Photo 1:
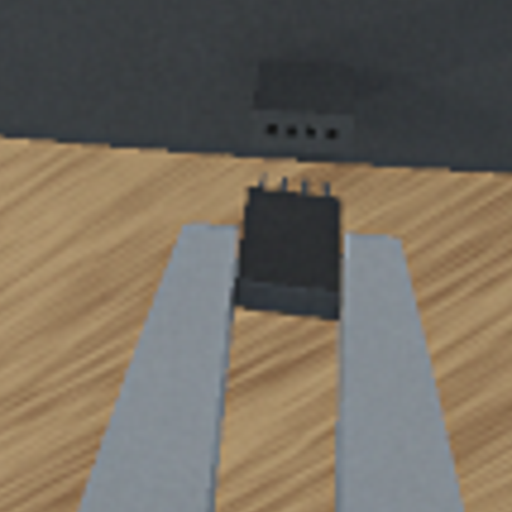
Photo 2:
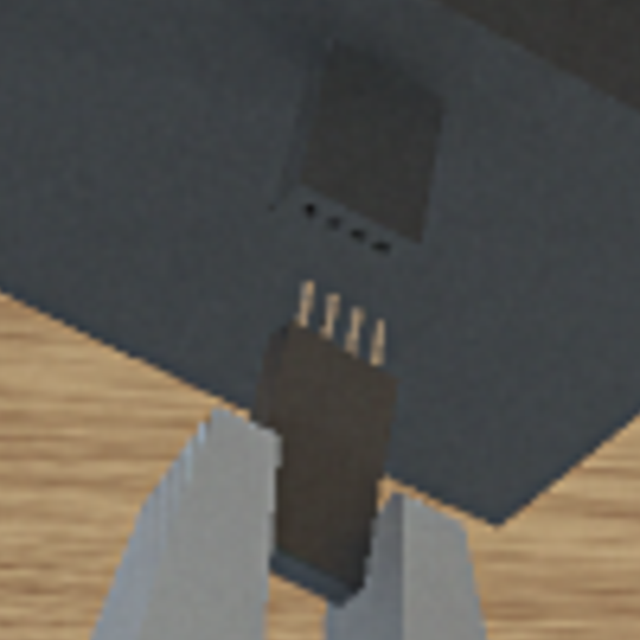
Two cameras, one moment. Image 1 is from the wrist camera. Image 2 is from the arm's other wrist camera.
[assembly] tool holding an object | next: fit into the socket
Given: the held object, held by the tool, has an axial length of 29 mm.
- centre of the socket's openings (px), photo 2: (345, 230)
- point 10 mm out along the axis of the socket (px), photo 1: (299, 162)
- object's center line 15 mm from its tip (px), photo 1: (291, 239)
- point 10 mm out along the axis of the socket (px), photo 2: (328, 312)

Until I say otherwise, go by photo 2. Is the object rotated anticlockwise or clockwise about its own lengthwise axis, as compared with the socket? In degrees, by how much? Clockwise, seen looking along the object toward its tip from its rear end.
4° clockwise
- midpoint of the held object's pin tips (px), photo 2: (344, 304)
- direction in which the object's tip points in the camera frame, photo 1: [-0.01, -0.25, 0.97]
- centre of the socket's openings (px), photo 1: (301, 132)
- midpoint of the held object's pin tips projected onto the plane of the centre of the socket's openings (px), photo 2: (361, 218)

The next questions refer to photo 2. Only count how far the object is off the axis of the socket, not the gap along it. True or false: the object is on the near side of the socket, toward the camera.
True

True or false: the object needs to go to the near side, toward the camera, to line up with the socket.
False
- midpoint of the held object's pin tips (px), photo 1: (294, 181)
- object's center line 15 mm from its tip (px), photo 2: (318, 436)
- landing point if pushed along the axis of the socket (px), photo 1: (297, 149)

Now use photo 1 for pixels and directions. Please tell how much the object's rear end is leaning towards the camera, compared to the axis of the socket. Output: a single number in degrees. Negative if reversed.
-3
